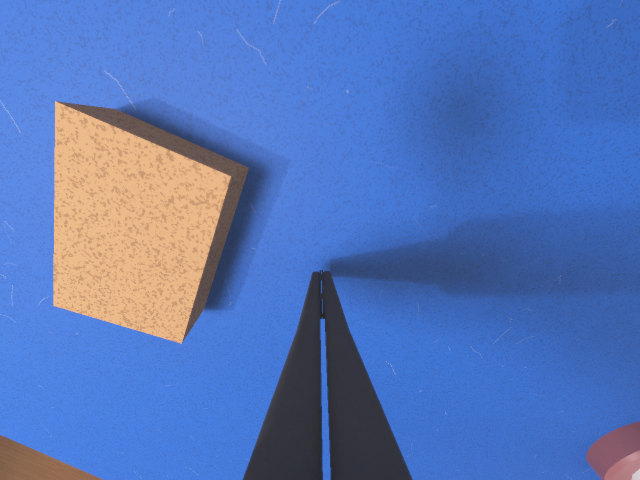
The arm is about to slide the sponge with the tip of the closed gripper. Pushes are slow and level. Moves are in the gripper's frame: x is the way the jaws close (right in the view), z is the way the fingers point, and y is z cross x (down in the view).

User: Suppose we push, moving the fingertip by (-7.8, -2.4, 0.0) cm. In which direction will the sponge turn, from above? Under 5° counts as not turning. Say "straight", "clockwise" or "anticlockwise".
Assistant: straight

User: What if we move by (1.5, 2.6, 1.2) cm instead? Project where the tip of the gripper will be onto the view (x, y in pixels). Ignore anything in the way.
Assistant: (343, 302)

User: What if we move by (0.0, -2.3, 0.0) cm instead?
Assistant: (320, 243)
